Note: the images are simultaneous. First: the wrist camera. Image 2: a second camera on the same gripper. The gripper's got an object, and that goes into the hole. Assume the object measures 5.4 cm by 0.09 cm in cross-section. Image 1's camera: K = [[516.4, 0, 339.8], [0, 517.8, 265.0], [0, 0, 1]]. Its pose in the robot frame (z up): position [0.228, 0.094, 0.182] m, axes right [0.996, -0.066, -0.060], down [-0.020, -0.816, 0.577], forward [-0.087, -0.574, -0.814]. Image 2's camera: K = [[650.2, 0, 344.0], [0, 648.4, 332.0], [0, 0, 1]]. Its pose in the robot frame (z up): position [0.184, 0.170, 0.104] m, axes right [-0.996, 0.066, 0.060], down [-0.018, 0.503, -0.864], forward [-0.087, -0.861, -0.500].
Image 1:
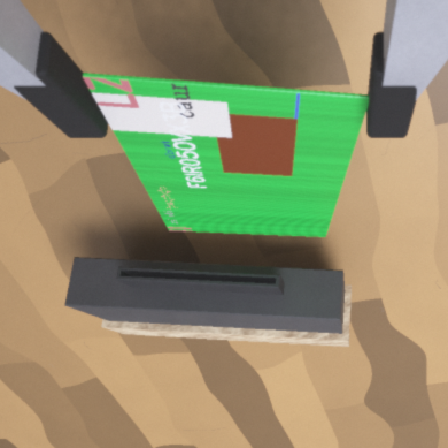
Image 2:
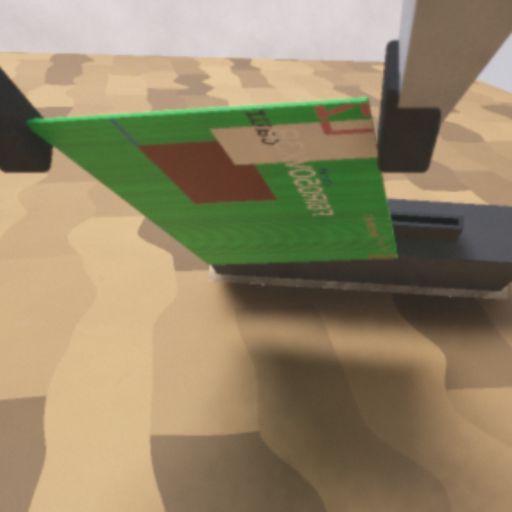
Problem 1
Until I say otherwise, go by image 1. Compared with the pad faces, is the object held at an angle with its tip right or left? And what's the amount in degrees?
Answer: left, 7°
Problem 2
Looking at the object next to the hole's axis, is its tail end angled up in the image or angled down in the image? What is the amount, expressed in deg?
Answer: 0°
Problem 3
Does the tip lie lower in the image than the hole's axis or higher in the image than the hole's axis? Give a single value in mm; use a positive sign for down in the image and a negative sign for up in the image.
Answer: -14.7
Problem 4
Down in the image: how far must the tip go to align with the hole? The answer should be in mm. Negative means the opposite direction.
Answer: 14.7
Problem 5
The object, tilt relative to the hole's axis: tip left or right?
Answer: left
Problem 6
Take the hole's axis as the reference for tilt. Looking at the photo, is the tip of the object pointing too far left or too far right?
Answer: It's pointing too far left.
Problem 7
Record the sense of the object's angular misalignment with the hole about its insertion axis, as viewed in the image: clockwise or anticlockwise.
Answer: anticlockwise
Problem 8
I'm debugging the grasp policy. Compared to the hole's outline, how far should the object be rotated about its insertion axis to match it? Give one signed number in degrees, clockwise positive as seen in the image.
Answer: 3°
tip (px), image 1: (248, 232)
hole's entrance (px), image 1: (197, 277)
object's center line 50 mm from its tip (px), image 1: (241, 169)
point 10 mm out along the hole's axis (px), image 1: (189, 269)
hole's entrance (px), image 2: (364, 216)
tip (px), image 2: (301, 260)
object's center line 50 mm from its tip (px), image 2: (253, 196)
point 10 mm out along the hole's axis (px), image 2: (366, 203)
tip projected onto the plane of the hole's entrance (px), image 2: (301, 264)
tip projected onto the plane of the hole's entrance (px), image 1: (251, 236)
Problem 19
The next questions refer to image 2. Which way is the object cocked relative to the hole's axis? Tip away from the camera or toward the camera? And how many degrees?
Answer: away, 1°
